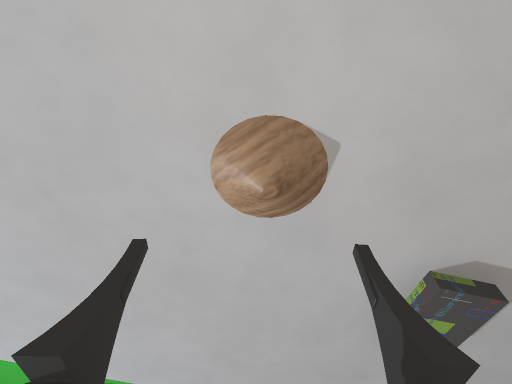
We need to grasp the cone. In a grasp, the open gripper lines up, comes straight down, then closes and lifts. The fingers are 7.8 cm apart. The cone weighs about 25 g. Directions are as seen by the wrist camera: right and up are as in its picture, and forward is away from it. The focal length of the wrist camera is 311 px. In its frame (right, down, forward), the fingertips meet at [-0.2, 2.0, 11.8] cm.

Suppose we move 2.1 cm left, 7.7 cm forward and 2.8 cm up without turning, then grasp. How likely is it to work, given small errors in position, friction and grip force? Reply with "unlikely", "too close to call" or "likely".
unlikely

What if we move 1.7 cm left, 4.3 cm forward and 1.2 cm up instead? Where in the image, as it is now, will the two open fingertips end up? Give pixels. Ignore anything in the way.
[143, 207] and [294, 210]
